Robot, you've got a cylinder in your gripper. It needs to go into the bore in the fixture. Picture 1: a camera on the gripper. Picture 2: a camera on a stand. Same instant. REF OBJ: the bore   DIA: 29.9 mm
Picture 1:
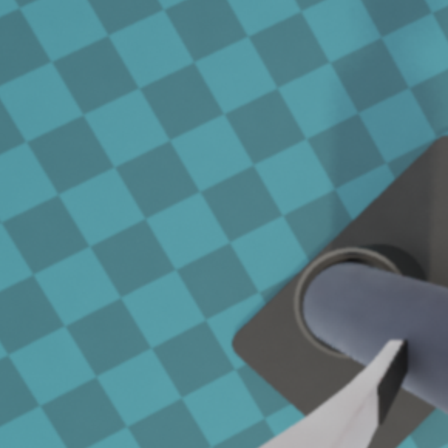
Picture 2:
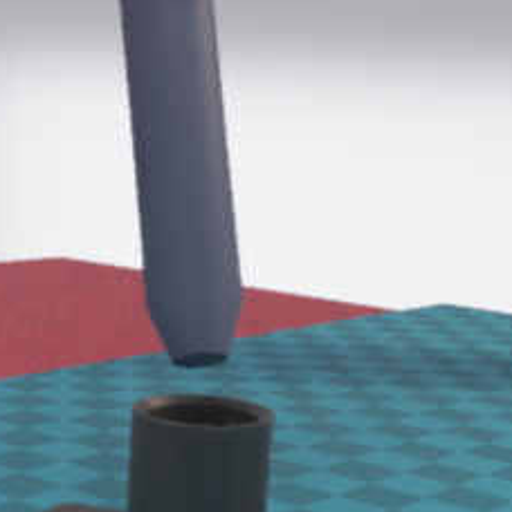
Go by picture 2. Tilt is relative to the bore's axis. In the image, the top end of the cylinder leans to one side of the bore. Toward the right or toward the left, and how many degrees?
Toward the left, 9°

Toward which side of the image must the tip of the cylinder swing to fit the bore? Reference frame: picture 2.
Left

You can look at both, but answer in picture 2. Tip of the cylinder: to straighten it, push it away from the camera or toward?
Away

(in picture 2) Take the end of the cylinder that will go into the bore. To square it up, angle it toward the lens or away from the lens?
Away from the lens

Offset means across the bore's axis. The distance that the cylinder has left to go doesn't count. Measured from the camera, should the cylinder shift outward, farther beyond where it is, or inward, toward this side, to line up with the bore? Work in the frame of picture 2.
Outward

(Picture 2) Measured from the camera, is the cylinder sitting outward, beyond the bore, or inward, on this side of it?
Inward
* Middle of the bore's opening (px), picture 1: (352, 303)
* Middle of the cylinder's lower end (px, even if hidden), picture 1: (333, 298)
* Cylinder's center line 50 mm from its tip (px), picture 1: (388, 321)
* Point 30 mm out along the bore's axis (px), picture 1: (330, 313)
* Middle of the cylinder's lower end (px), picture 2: (200, 360)
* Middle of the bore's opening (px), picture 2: (202, 409)
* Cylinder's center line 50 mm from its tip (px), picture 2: (182, 175)
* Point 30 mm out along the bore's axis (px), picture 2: (210, 293)
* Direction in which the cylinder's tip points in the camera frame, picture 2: [0.07, 0.97, -0.21]
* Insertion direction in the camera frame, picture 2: [-0.04, 0.96, 0.27]
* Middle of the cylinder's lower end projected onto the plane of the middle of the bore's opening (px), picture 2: (196, 413)
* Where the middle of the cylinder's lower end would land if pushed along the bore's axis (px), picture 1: (343, 294)
